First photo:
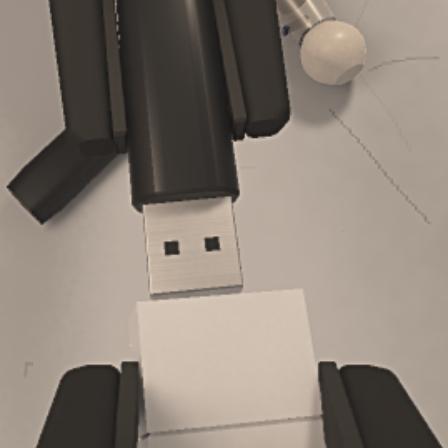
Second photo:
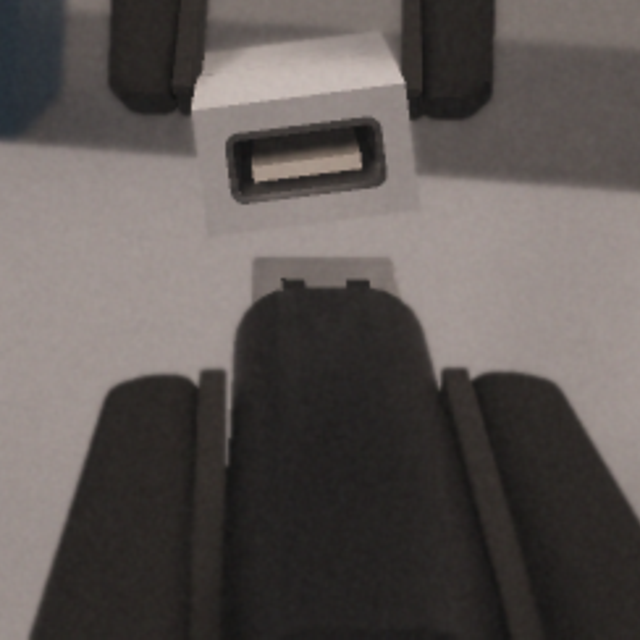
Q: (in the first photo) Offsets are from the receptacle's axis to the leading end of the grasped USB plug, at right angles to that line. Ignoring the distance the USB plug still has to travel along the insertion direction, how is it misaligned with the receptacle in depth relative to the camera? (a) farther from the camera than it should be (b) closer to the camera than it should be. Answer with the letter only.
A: a

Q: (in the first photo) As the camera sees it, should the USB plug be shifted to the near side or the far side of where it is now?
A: the near side

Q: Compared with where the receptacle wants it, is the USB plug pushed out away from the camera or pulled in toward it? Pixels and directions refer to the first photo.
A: Pushed out

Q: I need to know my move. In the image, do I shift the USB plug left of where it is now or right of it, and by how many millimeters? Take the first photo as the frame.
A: Right of it, 1.8 mm
